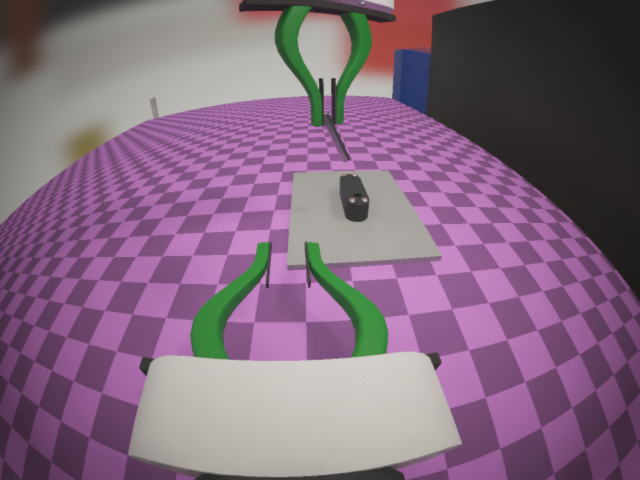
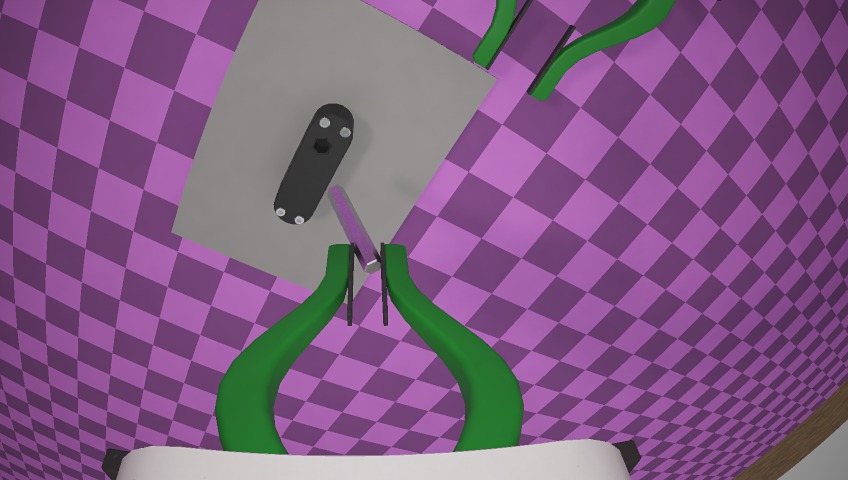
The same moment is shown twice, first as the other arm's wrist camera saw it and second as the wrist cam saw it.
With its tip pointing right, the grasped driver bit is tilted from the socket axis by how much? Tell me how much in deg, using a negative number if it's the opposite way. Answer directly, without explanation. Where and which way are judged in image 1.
24.8

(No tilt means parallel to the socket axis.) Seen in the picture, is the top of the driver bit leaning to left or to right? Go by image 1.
left

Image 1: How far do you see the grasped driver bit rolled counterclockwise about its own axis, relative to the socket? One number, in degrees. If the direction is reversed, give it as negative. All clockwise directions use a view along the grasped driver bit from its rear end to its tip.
14.4
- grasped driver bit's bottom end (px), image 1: (346, 160)
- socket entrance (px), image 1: (357, 194)
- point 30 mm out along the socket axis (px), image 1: (359, 162)
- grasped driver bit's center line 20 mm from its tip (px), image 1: (336, 139)
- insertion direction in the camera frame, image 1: [0.02, 0.78, 0.62]
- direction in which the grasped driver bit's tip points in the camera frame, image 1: [0.44, 0.71, 0.55]
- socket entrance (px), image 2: (321, 146)
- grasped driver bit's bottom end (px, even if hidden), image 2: (335, 191)
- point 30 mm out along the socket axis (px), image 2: (315, 174)
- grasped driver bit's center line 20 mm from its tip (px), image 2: (351, 223)
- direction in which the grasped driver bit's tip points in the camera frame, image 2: [-0.44, -0.68, 0.59]
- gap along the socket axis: 30.9 mm
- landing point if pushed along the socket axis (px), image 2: (339, 160)
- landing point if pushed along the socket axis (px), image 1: (345, 193)

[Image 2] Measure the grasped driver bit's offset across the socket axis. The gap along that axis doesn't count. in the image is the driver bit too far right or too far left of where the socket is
too far right

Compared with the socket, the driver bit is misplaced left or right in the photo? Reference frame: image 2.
Right
